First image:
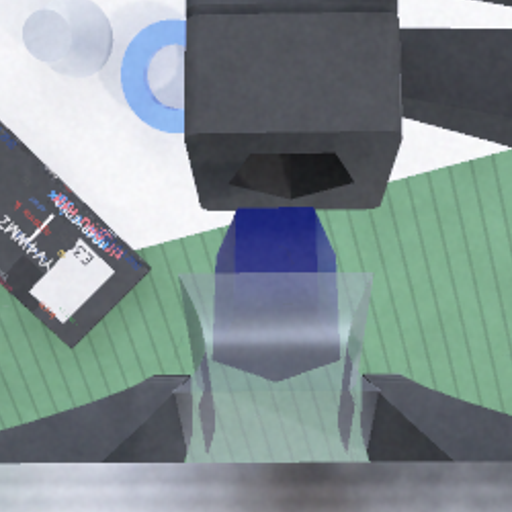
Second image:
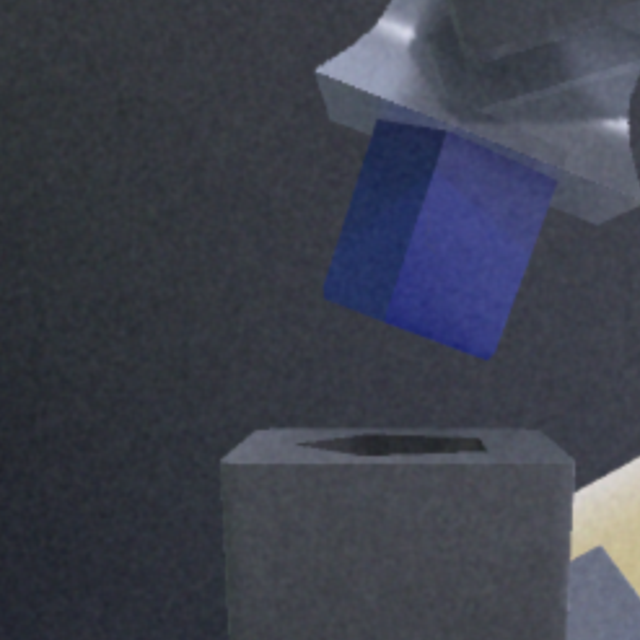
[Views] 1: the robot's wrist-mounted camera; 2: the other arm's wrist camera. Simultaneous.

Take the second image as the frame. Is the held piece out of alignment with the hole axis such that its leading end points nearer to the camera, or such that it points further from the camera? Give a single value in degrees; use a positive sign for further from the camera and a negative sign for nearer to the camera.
0

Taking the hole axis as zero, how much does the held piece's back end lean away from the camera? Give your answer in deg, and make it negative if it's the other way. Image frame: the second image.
0

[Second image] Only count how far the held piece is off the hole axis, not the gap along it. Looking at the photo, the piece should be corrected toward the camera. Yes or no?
Yes

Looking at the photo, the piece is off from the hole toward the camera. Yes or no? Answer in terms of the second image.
No

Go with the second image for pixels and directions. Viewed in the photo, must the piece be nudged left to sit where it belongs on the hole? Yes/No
Yes

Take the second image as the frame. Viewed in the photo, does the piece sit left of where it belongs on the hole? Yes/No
No
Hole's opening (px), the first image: [291, 175]
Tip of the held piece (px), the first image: [275, 239]
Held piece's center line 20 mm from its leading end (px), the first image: [276, 334]
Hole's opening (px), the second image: [397, 444]
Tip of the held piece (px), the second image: [412, 332]
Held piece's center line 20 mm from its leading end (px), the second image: [473, 156]
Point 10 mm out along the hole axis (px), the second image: [397, 356]
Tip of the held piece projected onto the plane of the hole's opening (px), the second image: [412, 441]
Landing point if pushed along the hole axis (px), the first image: [275, 172]

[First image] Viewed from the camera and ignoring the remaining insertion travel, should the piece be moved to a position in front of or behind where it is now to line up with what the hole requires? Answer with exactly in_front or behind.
behind

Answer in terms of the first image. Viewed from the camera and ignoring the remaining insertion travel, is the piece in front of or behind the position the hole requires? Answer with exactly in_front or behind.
in_front
